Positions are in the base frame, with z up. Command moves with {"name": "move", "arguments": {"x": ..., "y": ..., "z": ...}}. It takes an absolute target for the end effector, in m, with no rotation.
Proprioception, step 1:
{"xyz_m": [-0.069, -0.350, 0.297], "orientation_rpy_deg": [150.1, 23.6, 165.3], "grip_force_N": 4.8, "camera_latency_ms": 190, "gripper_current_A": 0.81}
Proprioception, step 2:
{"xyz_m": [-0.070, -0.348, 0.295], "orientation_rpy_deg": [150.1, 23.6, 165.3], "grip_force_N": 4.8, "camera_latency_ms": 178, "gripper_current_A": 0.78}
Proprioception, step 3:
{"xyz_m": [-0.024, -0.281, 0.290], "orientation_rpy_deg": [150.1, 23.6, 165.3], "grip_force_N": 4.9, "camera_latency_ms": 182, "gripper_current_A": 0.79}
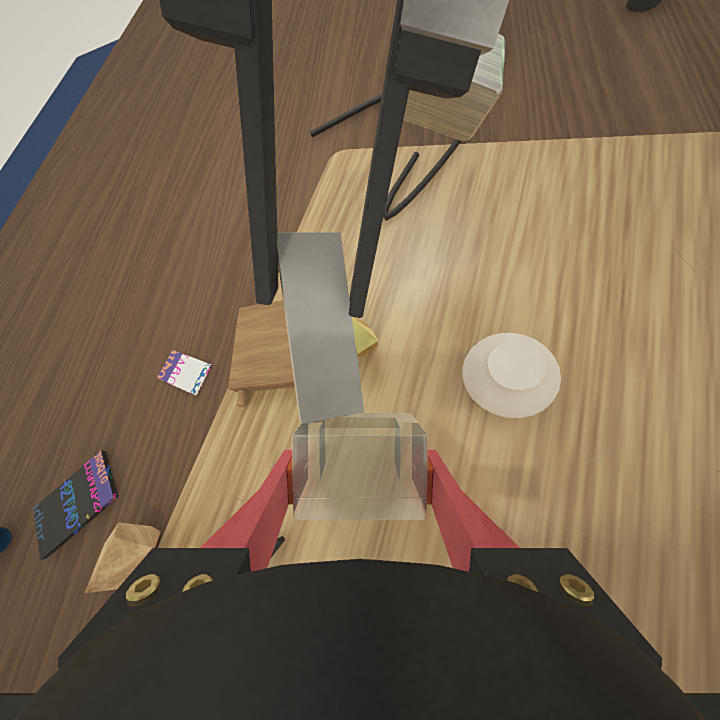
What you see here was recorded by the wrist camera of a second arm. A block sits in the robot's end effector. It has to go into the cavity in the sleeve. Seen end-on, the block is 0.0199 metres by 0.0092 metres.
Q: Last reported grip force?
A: 4.9 N
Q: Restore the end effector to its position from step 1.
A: {"name": "move", "arguments": {"x": -0.069, "y": -0.350, "z": 0.297}}
